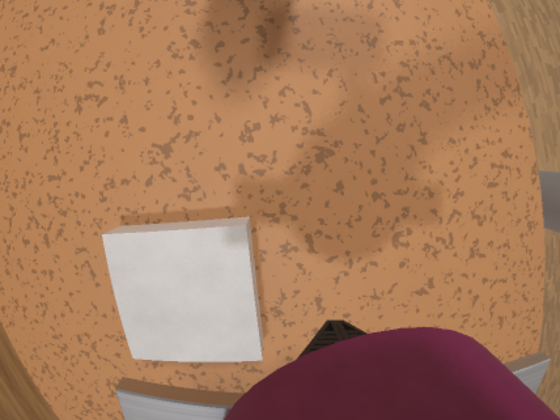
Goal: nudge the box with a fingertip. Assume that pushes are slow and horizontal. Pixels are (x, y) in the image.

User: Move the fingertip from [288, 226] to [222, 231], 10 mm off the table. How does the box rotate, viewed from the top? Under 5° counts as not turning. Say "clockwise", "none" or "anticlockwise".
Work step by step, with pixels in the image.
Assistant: In the image, it goes mostly left.
The center of mass is at [185, 294].
The push's line passes above the center of mass.
Pushing left, above the center of mass, turns it counterclockwise.
Answer: anticlockwise
